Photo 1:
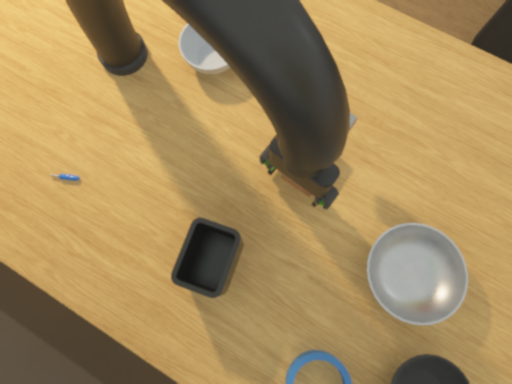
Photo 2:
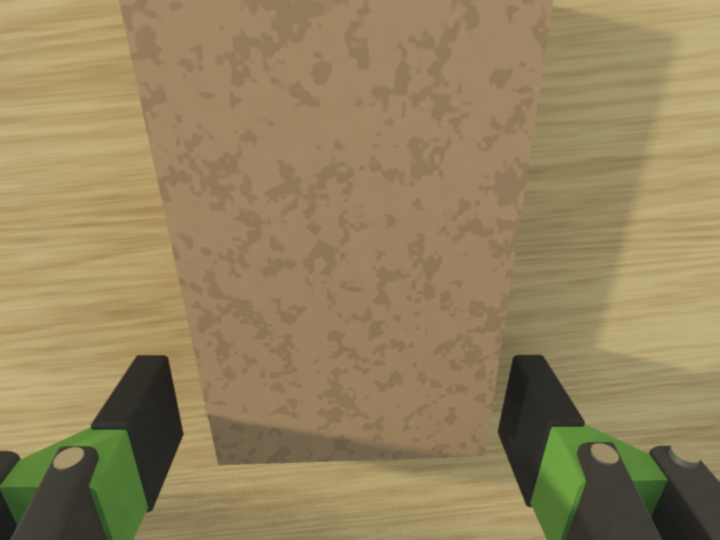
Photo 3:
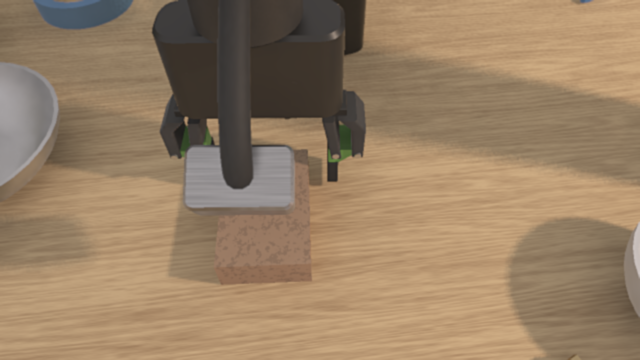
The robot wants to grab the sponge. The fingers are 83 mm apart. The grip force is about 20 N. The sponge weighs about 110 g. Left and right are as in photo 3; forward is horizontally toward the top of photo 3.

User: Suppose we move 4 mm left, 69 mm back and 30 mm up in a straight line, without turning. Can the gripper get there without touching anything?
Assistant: Yes.
